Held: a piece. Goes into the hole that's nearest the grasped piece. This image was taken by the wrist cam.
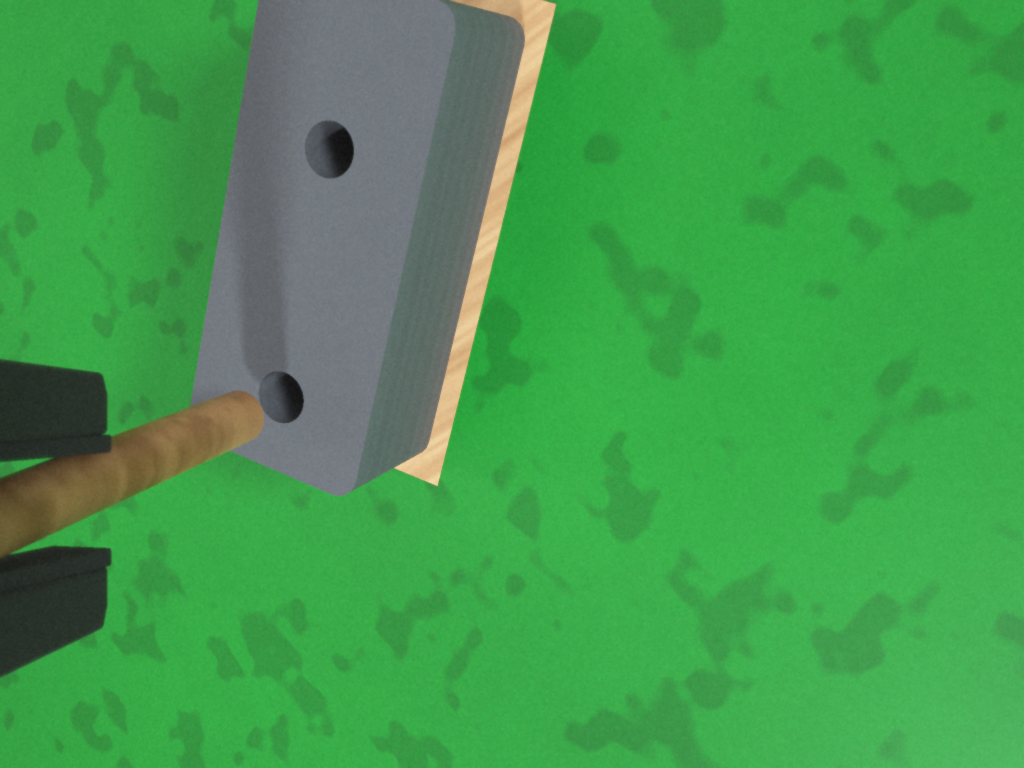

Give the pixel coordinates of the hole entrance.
(281, 397)

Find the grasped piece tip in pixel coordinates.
(240, 416)

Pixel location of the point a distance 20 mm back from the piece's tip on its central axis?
(145, 456)

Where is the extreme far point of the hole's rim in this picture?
(260, 404)

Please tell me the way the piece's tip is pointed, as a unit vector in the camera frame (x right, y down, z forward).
[0.27, -0.18, 0.95]

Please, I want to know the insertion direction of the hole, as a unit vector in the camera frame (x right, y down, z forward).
[0.39, -0.20, 0.90]

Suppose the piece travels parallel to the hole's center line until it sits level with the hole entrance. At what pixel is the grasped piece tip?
(273, 403)

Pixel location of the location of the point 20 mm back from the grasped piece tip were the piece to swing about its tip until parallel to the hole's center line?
(125, 459)

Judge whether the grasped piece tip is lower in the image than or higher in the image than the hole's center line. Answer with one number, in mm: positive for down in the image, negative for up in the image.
0

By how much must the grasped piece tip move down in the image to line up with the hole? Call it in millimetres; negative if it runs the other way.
0

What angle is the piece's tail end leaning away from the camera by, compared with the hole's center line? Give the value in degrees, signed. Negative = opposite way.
-7

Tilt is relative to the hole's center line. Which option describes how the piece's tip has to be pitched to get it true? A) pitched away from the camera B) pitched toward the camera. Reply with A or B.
B

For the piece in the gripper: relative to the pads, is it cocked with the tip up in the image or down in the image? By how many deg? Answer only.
11° up

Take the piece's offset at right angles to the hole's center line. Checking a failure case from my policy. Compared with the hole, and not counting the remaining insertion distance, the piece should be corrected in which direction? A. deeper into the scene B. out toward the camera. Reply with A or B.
B

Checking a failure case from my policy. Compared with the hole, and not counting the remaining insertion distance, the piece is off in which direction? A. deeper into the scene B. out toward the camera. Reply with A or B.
A
